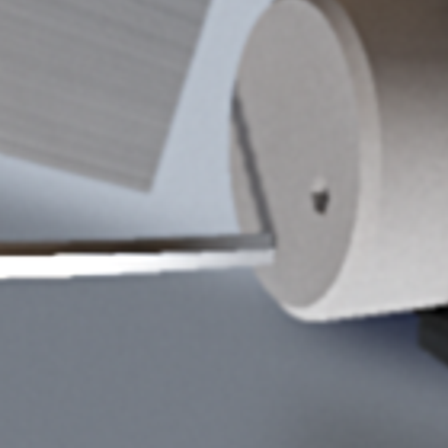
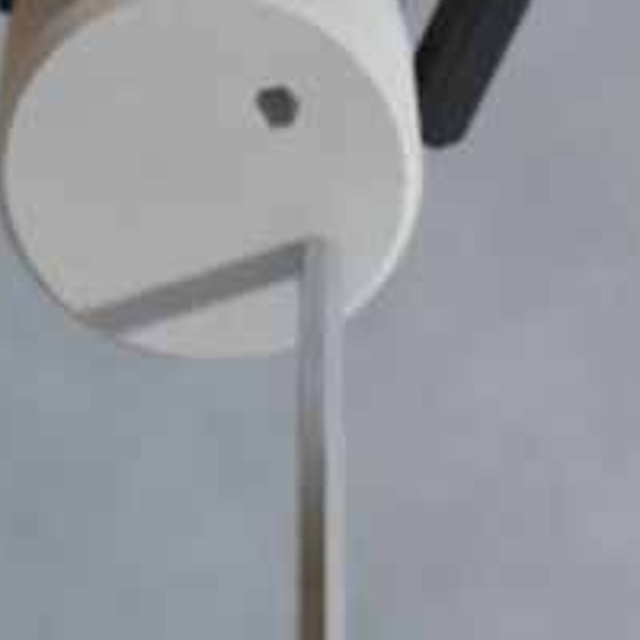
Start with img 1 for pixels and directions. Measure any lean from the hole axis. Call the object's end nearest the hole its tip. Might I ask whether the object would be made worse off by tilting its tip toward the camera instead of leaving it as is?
Yes
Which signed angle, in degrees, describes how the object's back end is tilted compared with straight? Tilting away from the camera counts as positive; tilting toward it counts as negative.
+2.7°
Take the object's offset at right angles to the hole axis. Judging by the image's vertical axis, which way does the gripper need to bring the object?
Up
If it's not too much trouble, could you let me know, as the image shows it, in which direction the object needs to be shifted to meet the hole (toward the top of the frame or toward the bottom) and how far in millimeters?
Toward the top of the frame, 4.4 mm
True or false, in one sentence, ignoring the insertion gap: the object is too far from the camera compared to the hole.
True, it is too far from the camera.
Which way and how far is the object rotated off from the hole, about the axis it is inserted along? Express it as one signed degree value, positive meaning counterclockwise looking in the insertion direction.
+6.8°
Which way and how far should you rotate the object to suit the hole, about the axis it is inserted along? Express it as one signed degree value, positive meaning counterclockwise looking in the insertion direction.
-6.8°
